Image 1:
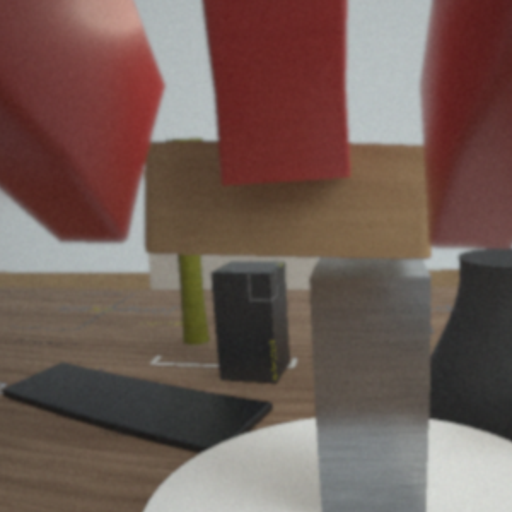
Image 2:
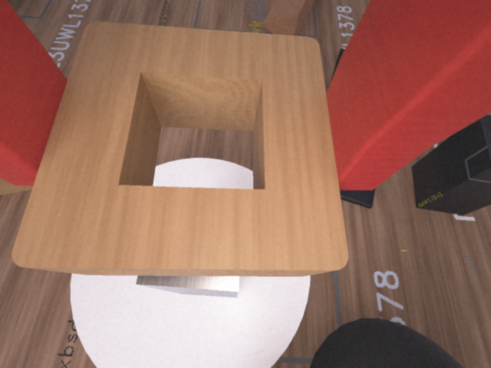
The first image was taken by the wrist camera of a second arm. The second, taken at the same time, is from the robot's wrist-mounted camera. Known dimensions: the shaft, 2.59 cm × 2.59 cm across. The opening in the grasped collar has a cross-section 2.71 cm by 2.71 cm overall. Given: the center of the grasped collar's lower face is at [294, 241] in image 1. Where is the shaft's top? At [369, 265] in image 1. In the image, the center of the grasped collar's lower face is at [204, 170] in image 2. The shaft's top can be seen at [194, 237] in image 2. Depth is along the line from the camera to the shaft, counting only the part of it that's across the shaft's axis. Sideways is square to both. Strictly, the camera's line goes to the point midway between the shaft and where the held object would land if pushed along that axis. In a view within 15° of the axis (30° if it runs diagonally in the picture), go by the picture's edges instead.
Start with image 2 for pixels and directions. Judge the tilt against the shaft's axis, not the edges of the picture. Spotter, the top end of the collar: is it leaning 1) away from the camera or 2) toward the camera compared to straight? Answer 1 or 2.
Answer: 2
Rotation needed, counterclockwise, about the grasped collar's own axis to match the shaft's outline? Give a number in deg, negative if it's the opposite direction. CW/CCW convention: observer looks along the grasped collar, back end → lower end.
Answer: -3
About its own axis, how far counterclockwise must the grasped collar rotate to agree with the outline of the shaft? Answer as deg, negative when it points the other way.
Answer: -3
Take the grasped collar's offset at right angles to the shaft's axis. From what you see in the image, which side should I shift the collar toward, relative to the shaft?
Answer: The left
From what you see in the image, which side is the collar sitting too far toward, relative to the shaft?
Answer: The right
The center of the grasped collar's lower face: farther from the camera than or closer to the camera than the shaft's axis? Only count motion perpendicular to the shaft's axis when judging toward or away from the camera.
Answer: farther
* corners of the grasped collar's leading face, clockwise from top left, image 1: [140, 253], [205, 229], [399, 233], [434, 259]
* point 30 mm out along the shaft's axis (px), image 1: [368, 136]
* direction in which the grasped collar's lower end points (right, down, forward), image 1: [-0.03, 1.00, 0.10]
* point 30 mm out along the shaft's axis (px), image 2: [169, 195]
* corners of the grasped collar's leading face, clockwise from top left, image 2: [119, 85], [296, 95], [312, 277], [75, 275]
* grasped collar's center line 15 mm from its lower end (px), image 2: [200, 142]
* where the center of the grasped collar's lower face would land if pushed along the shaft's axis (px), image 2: [206, 179]
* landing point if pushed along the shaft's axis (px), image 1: [295, 265]
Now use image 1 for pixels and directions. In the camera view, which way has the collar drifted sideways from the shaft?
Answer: To the left
